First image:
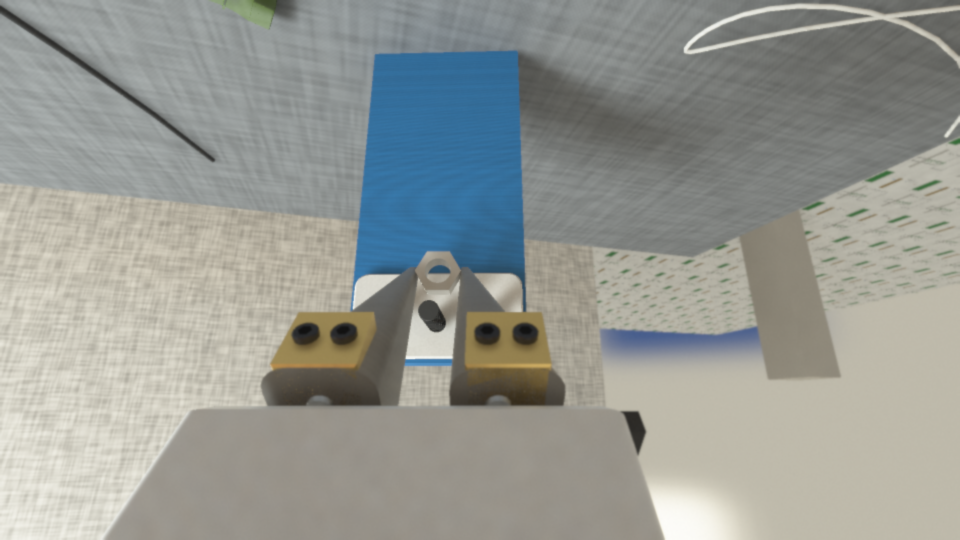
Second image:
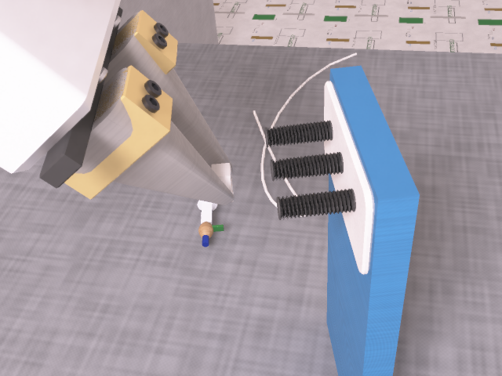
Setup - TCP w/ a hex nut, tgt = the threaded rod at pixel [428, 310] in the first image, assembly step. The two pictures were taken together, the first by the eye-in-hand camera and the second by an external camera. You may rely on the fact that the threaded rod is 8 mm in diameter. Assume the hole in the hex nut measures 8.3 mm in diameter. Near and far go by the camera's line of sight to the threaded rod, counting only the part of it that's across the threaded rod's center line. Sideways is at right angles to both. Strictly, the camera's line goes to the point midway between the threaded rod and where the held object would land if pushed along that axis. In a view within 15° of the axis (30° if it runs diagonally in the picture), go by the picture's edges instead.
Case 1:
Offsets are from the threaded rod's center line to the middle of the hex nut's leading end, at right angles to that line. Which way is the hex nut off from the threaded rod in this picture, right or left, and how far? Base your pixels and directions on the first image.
Right, 8.7 mm

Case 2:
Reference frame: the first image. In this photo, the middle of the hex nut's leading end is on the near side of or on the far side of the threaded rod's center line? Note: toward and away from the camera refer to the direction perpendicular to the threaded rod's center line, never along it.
Far side

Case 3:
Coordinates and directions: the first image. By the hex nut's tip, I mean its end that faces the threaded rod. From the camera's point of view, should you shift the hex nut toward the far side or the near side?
The near side
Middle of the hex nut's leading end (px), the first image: (439, 276)
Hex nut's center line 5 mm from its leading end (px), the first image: (438, 272)
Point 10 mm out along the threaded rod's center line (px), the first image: (424, 303)
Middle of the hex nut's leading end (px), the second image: (231, 182)
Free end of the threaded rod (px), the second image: (271, 170)
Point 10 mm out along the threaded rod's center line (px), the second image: (243, 173)
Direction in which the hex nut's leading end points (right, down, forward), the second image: [1.00, -0.09, -0.01]
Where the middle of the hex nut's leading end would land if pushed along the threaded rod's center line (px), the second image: (270, 178)
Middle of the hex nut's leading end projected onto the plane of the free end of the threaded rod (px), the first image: (444, 288)

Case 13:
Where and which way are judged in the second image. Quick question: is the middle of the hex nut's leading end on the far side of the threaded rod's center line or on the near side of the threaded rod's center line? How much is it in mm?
Far side, 9.5 mm
